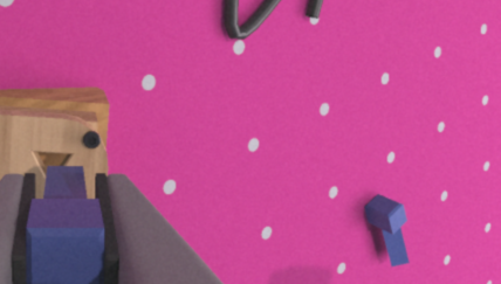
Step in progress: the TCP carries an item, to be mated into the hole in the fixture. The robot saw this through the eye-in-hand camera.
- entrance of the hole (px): [51, 164]
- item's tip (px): [65, 175]
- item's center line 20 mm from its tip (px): [65, 206]
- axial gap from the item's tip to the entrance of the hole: 8.4 mm
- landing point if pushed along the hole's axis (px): [65, 163]
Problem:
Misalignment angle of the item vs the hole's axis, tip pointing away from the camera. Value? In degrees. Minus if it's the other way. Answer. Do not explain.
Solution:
4
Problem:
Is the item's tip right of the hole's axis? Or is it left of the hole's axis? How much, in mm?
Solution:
4.1 mm right
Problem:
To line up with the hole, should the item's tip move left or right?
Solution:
left
